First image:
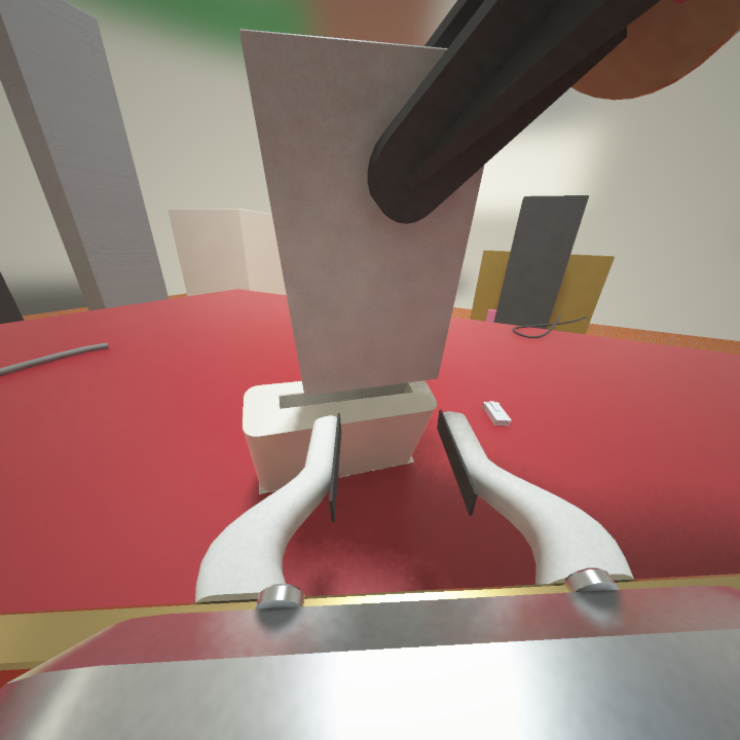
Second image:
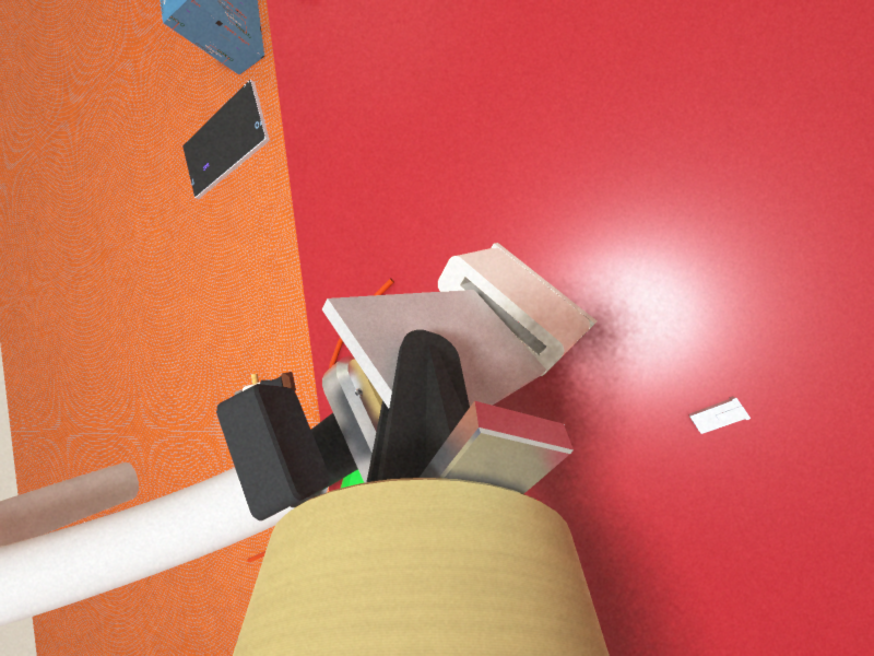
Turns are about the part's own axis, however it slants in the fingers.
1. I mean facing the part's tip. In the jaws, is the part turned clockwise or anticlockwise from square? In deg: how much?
anticlockwise, 7°
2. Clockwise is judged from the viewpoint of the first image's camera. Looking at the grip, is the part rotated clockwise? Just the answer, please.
yes
